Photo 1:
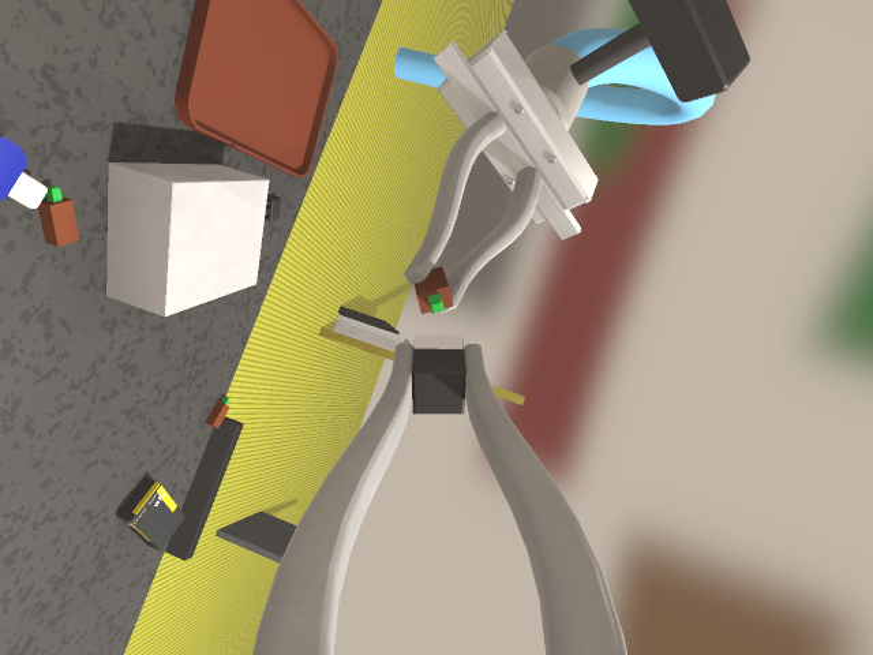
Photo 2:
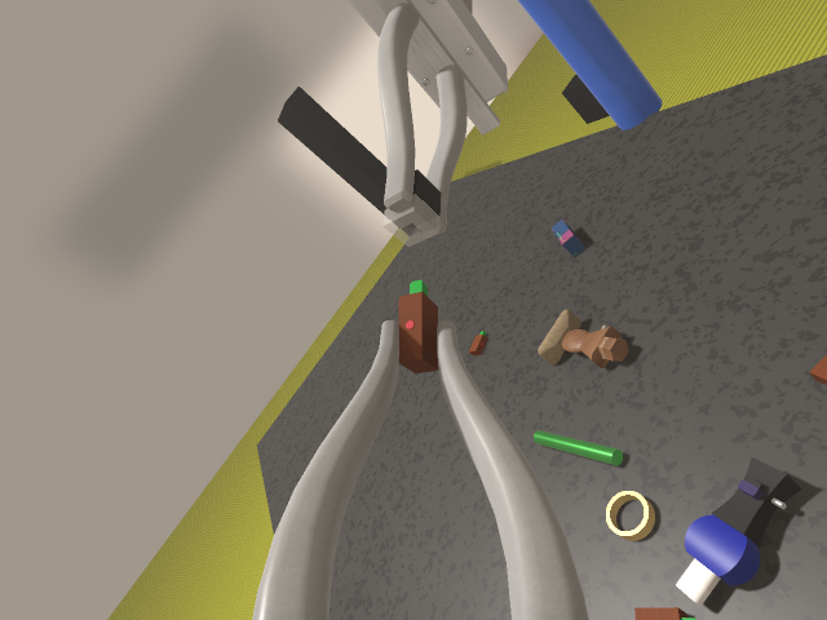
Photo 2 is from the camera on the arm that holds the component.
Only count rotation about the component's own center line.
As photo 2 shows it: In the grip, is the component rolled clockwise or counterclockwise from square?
Counterclockwise

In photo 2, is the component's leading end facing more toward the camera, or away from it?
Away
